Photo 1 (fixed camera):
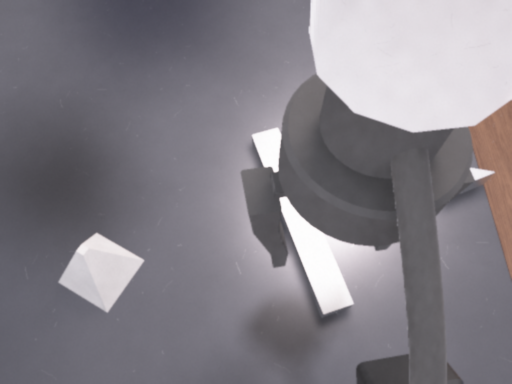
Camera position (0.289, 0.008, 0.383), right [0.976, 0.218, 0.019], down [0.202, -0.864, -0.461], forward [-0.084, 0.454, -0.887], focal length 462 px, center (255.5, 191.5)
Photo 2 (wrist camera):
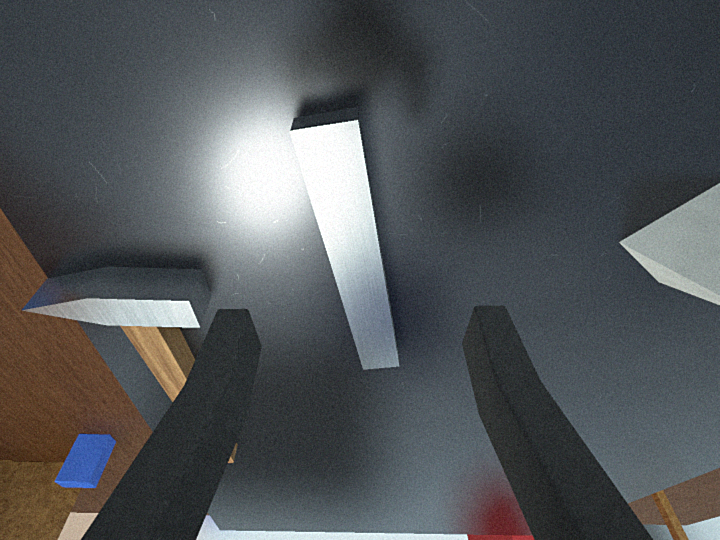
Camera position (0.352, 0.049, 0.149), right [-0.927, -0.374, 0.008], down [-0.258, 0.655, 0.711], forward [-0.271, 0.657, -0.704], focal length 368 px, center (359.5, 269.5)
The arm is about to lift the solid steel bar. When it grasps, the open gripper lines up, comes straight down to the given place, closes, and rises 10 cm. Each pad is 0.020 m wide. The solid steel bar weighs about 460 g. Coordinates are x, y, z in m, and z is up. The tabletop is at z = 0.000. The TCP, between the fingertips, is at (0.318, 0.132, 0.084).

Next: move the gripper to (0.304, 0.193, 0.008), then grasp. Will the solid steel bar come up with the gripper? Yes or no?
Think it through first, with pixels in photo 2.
Open fingertips: (286, 280) and (398, 279)
Their height above the table: 0.008 m
Way in: clear.
The fingers overlap it by 0.005 m from their tips.
Width at the pads: 0.027 m
Once gripped, the pads press on it head-on.
Weight: about 460 g
Center of mass: (361, 276), 0.001 m horizontally from the middle of where it's gripped
The pads can hold that.
Answer: Yes

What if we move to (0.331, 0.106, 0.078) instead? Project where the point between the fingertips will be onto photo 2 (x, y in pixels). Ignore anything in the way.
(350, 236)

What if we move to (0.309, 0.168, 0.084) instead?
(346, 386)

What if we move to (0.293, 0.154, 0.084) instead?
(402, 376)

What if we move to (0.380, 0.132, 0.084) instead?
(130, 274)

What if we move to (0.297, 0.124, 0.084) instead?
(437, 328)

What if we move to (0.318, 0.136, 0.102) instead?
(357, 389)

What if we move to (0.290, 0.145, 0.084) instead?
(423, 366)
